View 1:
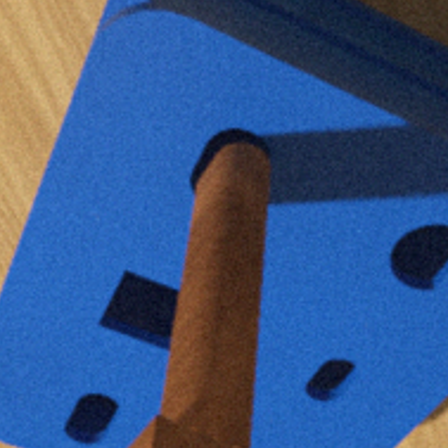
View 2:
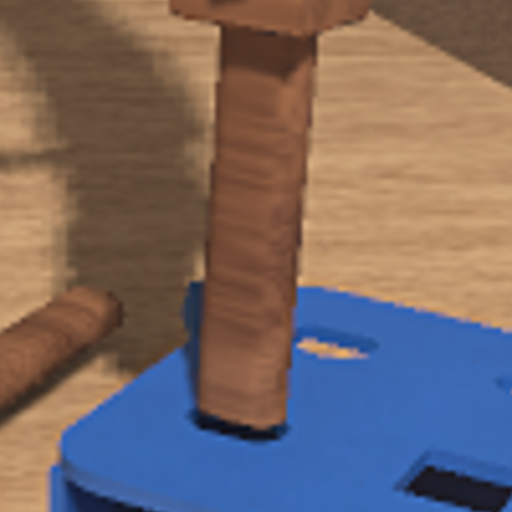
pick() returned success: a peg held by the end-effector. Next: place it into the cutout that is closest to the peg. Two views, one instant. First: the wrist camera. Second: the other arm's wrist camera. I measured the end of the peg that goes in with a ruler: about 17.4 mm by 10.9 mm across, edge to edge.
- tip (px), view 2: (241, 411)
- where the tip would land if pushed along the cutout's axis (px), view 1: (234, 172)
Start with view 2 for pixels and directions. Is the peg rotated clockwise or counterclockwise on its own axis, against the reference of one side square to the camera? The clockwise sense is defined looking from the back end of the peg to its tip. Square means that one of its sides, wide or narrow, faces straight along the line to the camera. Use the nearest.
clockwise
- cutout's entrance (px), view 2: (237, 421)
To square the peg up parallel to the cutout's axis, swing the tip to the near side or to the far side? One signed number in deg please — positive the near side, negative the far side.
0
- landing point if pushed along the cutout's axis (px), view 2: (240, 420)
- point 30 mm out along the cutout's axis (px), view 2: (249, 267)
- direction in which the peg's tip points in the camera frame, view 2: [-0.08, 0.90, 0.42]
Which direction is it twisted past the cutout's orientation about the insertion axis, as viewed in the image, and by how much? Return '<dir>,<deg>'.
clockwise,6
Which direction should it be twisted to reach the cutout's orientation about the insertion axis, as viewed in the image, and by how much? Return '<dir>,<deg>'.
counterclockwise,6
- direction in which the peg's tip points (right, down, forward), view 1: [0.06, -0.74, 0.68]
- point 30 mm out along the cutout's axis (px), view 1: (216, 274)
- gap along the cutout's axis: 1.8 mm
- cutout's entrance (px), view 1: (229, 170)
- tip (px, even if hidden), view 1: (233, 178)
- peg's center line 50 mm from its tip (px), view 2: (260, 146)
